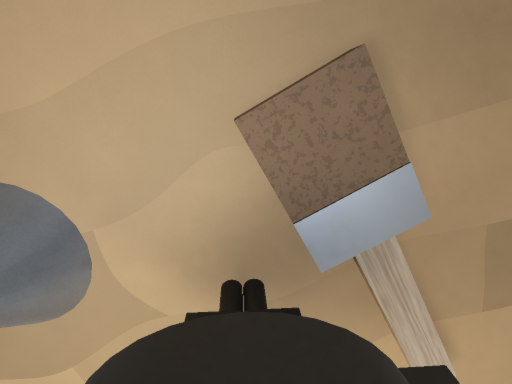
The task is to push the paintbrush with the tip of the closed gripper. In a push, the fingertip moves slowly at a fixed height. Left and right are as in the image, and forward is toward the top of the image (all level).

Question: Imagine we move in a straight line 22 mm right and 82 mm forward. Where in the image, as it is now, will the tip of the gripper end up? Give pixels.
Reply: (302, 92)

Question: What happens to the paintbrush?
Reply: It slides, and turns clockwise by about 20° (seen from above).
